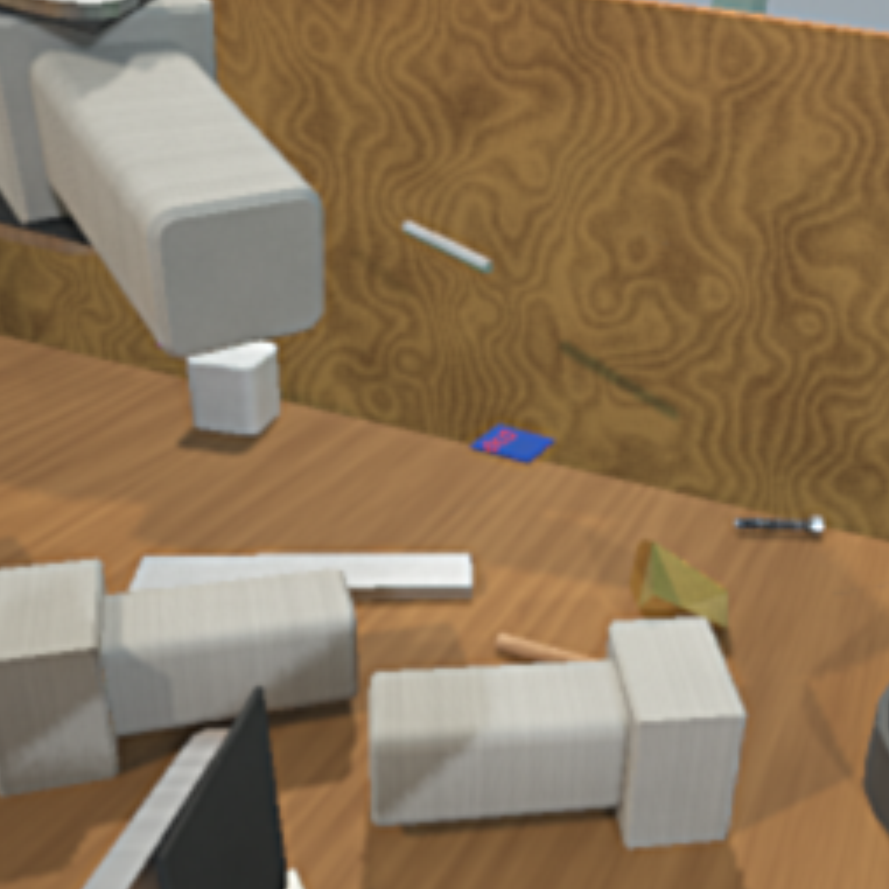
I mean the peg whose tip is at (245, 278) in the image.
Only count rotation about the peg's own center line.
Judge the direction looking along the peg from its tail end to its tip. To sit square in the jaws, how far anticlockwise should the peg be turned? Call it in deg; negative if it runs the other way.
+4
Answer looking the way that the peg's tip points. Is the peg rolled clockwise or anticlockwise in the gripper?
Clockwise
